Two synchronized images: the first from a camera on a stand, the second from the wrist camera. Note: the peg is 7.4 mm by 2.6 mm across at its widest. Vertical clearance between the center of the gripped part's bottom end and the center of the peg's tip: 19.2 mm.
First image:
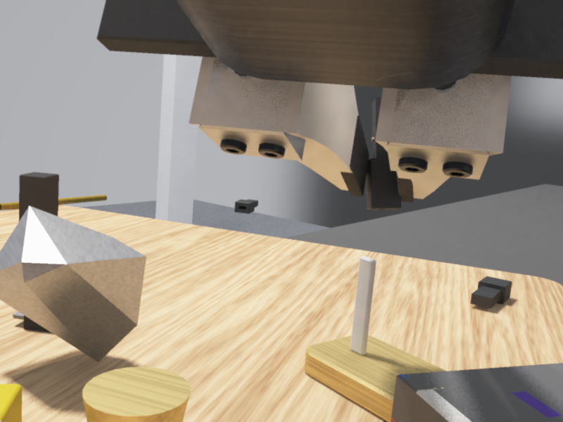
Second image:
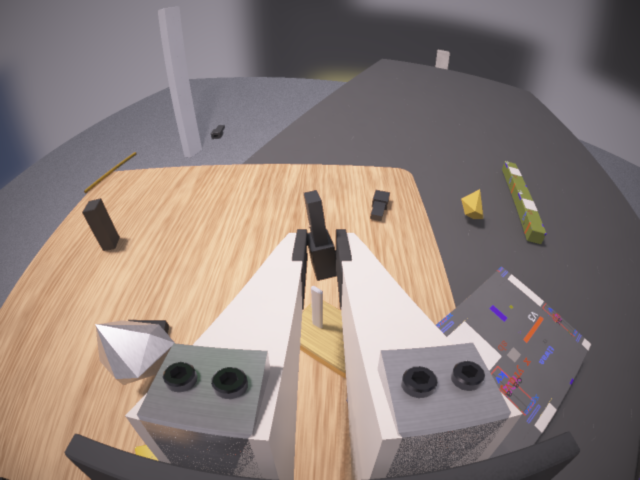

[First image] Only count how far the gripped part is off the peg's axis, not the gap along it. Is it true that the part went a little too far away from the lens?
No

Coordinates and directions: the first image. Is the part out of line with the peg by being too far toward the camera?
Yes

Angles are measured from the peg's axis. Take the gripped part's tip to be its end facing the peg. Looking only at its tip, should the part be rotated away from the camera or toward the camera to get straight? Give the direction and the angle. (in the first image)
Away from the camera, 9°

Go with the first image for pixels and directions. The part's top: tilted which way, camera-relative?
Away from the camera.

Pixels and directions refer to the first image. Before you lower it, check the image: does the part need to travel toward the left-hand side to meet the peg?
Yes

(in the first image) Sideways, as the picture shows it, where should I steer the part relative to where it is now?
Further left

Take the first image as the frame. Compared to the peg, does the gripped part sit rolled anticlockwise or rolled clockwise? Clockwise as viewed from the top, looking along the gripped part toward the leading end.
Clockwise

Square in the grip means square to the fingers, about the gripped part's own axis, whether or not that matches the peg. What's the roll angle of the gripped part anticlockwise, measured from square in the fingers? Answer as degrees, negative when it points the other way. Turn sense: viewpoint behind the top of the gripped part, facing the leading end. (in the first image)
+12

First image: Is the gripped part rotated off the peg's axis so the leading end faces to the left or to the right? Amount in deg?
7° right

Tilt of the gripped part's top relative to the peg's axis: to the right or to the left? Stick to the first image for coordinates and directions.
Left
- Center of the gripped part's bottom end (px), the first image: (383, 208)
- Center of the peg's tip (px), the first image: (368, 258)
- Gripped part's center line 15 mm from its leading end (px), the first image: (382, 166)
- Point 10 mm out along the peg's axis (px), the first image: (371, 231)
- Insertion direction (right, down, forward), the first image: [-0.08, 0.98, 0.16]
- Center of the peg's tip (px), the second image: (317, 289)
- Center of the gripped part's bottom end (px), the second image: (324, 269)
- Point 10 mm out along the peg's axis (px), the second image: (316, 277)
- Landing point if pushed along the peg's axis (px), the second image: (324, 293)
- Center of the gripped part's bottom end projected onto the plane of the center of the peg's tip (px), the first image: (377, 261)
